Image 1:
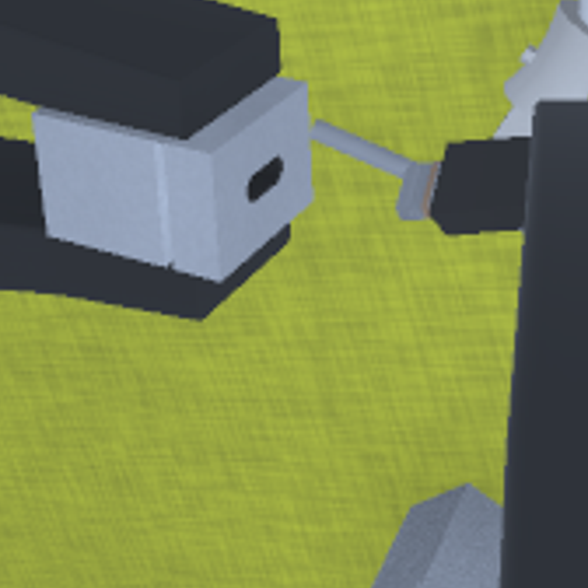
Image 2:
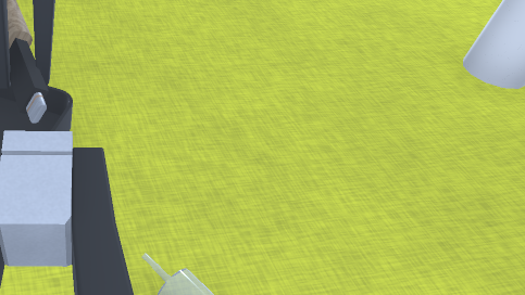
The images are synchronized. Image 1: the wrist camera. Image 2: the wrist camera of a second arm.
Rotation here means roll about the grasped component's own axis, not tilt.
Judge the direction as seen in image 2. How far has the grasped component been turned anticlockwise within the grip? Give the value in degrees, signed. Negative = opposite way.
-31
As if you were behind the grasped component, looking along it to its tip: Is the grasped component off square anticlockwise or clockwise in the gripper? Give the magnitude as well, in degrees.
Anticlockwise, 31°
